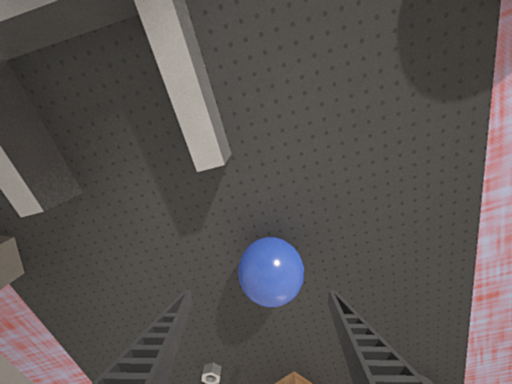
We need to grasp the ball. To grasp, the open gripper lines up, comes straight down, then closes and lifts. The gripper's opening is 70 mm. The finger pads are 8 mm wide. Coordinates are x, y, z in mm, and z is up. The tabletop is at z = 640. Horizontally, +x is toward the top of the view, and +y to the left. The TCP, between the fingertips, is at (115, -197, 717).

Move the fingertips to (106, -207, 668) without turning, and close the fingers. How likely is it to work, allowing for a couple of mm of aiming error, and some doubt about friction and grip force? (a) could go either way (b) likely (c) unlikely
a
